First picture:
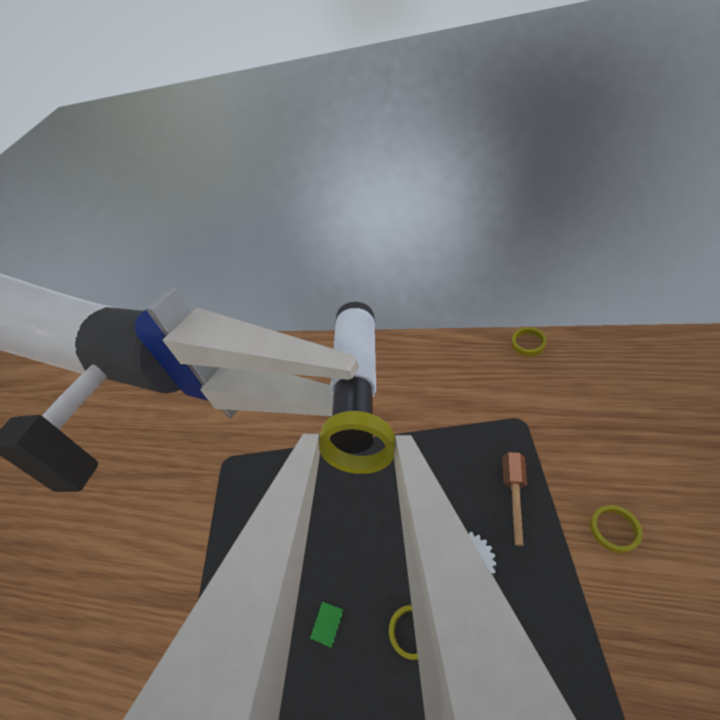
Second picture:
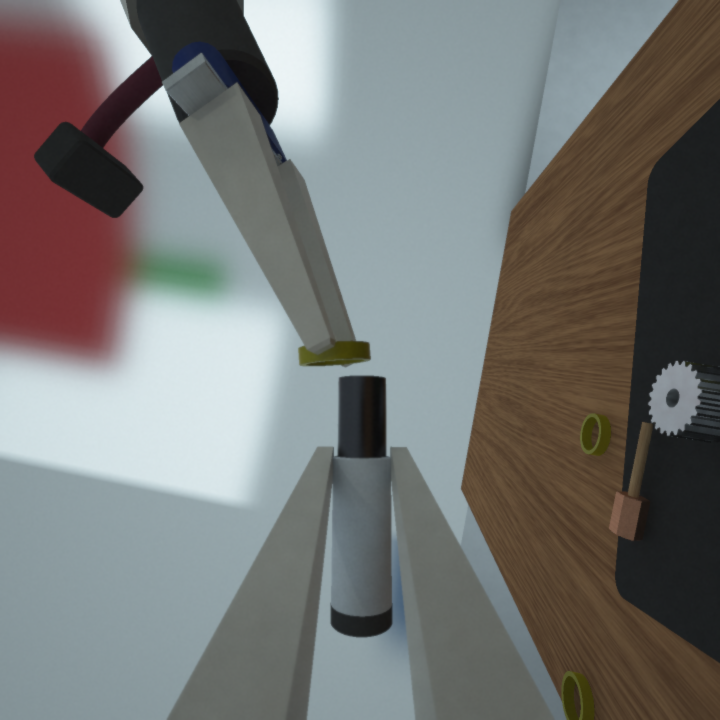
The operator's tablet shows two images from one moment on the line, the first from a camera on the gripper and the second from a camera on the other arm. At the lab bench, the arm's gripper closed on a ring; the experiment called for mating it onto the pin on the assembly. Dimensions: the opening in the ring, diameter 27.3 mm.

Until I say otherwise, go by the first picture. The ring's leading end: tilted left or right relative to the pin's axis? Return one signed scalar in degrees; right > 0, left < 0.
5.8

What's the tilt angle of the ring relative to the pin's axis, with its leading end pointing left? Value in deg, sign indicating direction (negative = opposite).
-5.8

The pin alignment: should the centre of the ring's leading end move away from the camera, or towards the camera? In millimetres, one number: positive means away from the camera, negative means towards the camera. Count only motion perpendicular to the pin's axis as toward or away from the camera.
13.9

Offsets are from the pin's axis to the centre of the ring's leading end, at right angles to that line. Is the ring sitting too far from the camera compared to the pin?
No

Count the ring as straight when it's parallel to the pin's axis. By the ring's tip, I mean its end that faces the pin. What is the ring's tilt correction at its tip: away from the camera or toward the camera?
The tip needs 3.4° toward the camera.

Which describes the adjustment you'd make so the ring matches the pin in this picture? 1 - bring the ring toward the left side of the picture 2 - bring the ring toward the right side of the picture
1

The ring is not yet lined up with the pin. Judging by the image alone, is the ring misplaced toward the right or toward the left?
Toward the right
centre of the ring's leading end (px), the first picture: (358,436)
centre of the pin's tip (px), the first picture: (351,440)
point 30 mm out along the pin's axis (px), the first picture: (349,496)
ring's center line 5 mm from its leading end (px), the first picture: (356,445)
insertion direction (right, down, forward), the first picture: [0.01, -0.69, 0.72]
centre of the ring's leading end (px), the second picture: (335,362)
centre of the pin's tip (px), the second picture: (362,378)
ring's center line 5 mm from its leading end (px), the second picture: (334,352)
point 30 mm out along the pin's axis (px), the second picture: (362,313)
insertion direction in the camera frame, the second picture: [-0.01, 0.99, -0.14]
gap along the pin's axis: 8.1 mm
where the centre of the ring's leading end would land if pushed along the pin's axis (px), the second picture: (335,380)
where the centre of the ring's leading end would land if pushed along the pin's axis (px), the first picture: (358,422)
